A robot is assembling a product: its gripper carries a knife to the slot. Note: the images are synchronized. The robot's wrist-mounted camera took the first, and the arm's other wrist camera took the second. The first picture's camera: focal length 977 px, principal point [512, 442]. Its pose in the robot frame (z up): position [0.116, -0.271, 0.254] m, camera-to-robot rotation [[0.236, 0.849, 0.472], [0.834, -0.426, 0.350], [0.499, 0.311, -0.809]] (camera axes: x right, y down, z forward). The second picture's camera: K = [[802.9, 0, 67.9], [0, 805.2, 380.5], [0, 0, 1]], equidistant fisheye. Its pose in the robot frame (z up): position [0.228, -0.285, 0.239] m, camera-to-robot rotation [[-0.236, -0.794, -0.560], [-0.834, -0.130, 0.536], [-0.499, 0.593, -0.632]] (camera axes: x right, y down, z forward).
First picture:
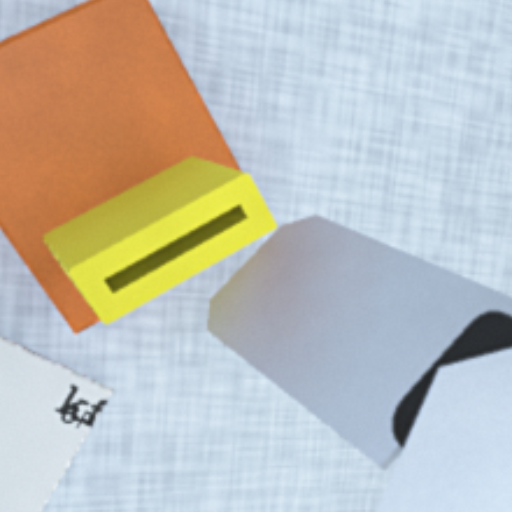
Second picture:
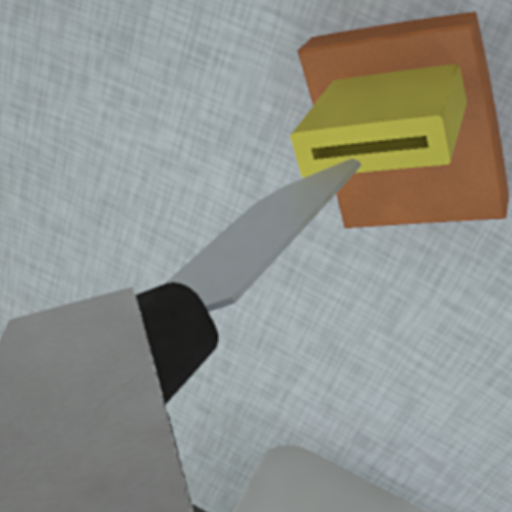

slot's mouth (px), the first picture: [177, 248]
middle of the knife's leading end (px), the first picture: [246, 263]
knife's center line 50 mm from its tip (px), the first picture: [381, 341]
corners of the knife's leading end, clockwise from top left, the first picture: [279, 226], [281, 228], [212, 300], [210, 298]
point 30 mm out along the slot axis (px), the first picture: [218, 275]
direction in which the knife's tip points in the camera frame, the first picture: [-0.57, -0.35, 0.74]
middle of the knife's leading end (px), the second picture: [318, 173]
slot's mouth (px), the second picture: [368, 147]
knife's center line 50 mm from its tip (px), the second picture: [219, 269]
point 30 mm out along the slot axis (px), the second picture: [339, 201]
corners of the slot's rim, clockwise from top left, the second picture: [310, 148], [426, 135], [429, 147], [313, 159]
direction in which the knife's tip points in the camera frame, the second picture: [0.57, -0.52, 0.64]
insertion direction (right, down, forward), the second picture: [0.50, -0.59, 0.63]
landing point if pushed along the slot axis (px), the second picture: [340, 138]
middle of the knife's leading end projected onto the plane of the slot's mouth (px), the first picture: [215, 245]
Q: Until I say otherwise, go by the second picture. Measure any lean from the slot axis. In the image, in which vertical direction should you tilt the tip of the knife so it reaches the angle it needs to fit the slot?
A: Up
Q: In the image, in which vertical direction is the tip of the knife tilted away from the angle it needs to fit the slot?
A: Down
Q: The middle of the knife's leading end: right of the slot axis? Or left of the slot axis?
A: left
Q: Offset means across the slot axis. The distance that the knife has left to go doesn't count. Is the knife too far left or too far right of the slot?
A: left
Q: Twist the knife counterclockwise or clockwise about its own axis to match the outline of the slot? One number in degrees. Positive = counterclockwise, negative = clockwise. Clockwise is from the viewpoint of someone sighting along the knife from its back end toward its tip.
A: -16
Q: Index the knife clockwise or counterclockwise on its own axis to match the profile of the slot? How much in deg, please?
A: clockwise, 16°
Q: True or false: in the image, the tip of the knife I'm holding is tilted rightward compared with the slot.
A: True
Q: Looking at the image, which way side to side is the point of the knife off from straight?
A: Right
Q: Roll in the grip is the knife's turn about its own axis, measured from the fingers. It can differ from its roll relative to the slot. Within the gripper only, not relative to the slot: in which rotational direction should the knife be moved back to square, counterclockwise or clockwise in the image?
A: Clockwise
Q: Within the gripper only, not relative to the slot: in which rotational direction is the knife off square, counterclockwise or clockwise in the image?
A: Counterclockwise
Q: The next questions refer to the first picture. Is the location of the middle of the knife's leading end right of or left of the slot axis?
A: right
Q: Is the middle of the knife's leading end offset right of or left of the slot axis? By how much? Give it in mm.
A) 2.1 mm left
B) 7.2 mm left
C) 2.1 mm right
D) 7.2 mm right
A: D
